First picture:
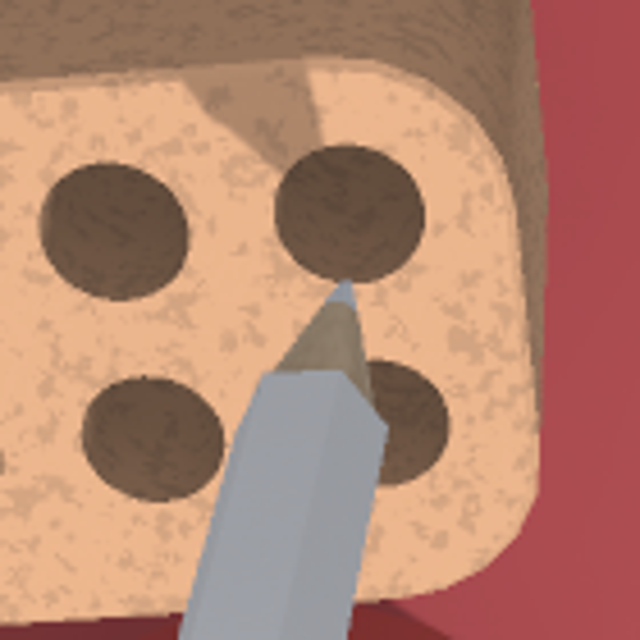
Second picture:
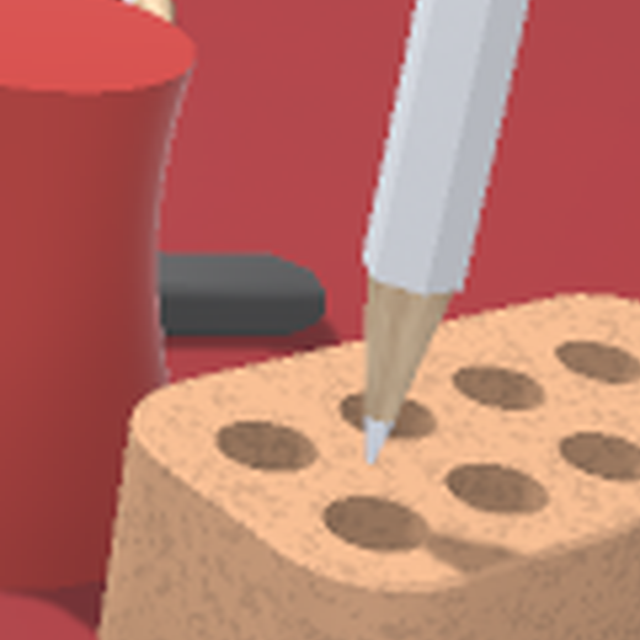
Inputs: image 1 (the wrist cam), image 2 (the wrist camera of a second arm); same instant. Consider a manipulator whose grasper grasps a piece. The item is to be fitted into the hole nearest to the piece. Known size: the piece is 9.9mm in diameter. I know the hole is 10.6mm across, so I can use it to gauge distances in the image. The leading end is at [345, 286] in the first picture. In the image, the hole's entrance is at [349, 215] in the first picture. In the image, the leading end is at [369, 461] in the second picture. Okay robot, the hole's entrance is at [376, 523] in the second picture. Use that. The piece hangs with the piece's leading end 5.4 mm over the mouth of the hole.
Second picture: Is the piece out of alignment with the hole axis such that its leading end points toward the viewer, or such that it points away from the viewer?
toward
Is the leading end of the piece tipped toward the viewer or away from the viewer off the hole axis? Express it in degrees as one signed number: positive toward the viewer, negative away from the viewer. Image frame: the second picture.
2
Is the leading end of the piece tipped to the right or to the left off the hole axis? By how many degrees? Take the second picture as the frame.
1° left
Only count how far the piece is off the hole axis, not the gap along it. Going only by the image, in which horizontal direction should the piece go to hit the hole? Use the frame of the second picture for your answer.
Rightward
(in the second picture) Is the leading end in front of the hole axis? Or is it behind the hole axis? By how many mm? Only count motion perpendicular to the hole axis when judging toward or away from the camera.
2 mm behind
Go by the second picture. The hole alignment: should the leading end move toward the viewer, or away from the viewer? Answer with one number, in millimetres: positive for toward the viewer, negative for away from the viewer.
2
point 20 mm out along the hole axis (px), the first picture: [328, 351]
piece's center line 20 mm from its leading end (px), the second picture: [413, 270]
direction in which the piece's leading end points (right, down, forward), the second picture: [-0.16, 0.88, 0.45]
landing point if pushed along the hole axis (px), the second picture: [359, 510]
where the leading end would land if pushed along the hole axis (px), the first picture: [351, 251]
